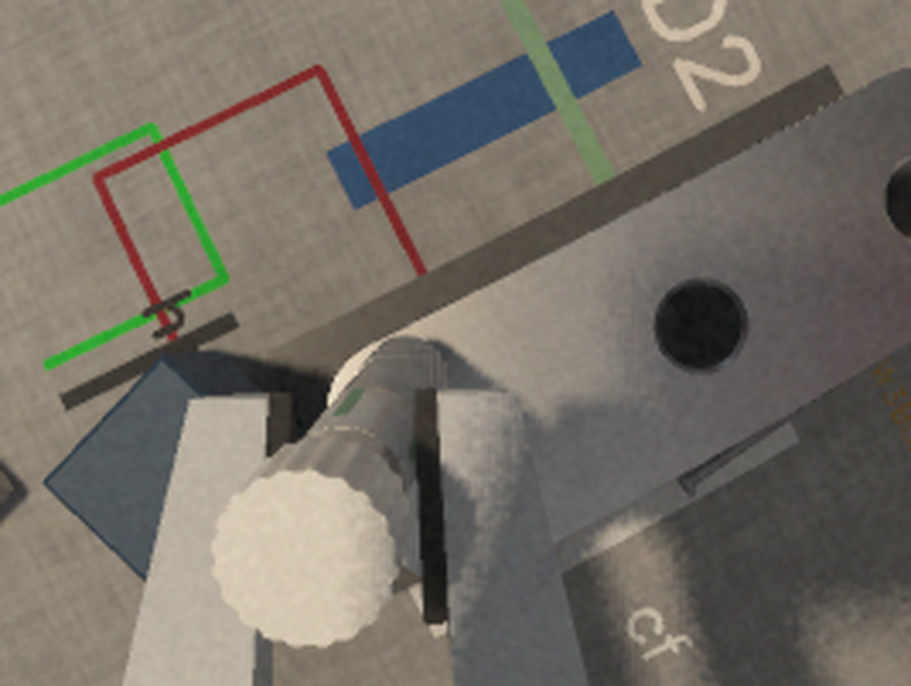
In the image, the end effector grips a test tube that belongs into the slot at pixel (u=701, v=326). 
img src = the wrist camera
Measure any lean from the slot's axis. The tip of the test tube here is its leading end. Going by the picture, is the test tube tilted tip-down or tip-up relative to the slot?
tip-up
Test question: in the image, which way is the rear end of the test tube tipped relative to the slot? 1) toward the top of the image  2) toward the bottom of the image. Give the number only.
2
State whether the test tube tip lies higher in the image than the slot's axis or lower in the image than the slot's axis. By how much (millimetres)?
Lower, 5.6 mm
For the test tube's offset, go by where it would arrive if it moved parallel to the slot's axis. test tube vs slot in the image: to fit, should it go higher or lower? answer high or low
high
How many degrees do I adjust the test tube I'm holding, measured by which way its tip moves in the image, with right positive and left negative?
-6.4°
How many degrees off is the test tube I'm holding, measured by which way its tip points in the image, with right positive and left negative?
6.4°
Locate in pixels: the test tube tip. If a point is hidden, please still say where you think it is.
(406, 374)
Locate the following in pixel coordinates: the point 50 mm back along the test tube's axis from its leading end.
(359, 460)
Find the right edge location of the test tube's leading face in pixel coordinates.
(443, 375)
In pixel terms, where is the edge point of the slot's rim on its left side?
(659, 326)
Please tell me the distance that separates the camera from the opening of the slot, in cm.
18.8 cm
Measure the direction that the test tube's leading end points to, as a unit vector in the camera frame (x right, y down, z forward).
[0.03, 0.09, 1.00]
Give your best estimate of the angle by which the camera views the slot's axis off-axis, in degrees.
13.2°
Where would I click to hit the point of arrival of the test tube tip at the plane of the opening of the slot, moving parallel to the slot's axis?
(405, 372)
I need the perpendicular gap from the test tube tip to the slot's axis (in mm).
37.8 mm
